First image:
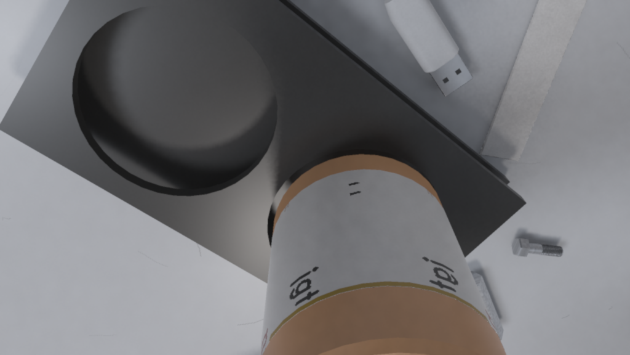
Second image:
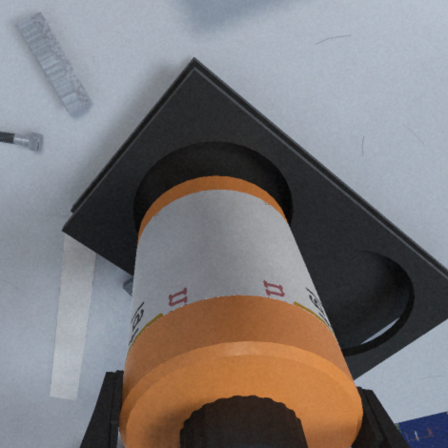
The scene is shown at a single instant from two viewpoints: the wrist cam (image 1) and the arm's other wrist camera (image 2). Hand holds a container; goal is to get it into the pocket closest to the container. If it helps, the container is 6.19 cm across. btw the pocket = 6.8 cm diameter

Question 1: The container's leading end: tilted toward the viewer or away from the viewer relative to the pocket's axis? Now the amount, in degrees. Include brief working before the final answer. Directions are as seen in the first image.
If it were straight, the container would be seen about 35° from end-on
It's seen about 34° from end-on
Its tail end leans 35 - 34 = 1° toward the viewer, so its leading end points away from the viewer
=> away, 1 degree
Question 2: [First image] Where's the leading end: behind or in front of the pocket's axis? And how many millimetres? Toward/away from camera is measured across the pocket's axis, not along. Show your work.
The first image: leading end at [358, 227], pocket at [354, 228]
The second image: leading end at [212, 240], pocket at [212, 215]
Let g be the gap along the axis, d the offset away from the first image's camera, and s the offset to the right in the first image
s ≈ 1.3 mm
In the first image it looks 0.2 mm out along the axis: 0.57 g + 0.82 d = 0.2
In the second image it looks 10.3 mm out along the axis: 0.53 g - 0.85 d + 0.09 s = 10.3
Solving: g = 9.3 mm, d = -6.2 mm
=> in front, 6.2 mm
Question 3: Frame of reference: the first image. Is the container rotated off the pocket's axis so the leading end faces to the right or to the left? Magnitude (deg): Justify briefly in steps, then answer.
Leading end at [358, 227]
50 mm back along its center line: [373, 327]
If it were straight, that would be at [380, 327]
The difference has a component of 6.9 px to the left
At about 3.55 px/mm, that's 6.9 / 3.55 = 1.9 mm
Its tail end leans asin(1.9 / 50) = 2° that way, so its leading end points to the right
=> right, 2 degrees
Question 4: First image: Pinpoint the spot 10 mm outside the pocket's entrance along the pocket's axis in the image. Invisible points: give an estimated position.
[357, 243]
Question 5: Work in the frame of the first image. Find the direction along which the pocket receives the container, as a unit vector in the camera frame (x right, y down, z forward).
[-0.04, -0.48, 0.88]
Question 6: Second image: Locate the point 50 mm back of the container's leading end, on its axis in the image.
[225, 329]
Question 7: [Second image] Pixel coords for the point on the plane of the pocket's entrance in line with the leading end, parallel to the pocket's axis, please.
[211, 227]
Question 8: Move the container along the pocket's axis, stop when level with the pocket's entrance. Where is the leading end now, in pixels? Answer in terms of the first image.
[355, 214]
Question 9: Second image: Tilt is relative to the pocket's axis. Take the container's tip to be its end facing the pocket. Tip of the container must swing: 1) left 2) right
2
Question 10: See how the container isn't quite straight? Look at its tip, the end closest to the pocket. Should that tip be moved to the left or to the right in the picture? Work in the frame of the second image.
Right
